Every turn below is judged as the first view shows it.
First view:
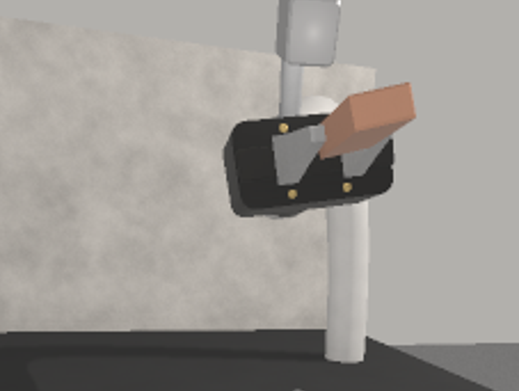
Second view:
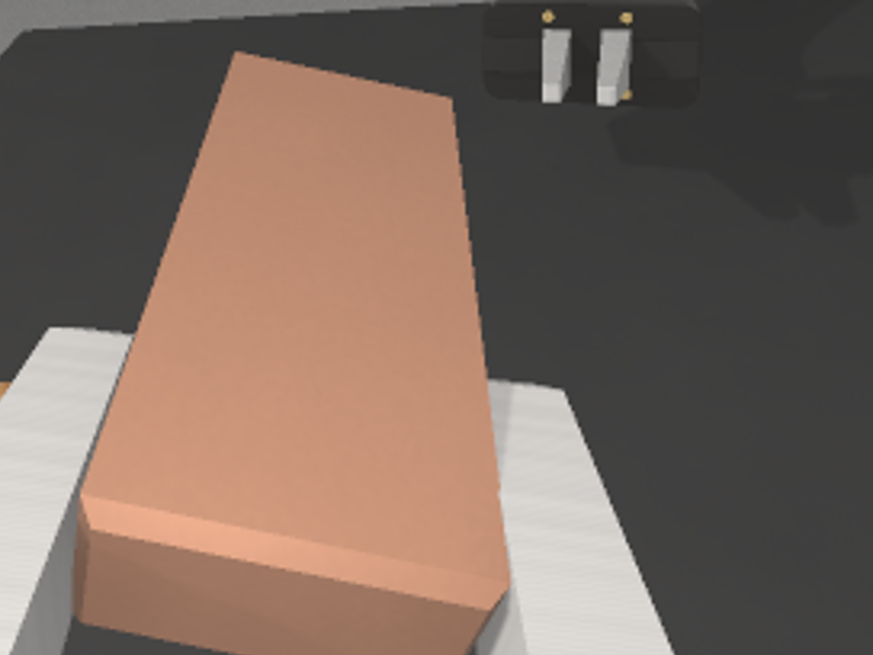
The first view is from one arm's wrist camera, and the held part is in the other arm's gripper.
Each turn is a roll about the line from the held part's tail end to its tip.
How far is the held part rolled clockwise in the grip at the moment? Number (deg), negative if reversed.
-6
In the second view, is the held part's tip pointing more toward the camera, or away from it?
away
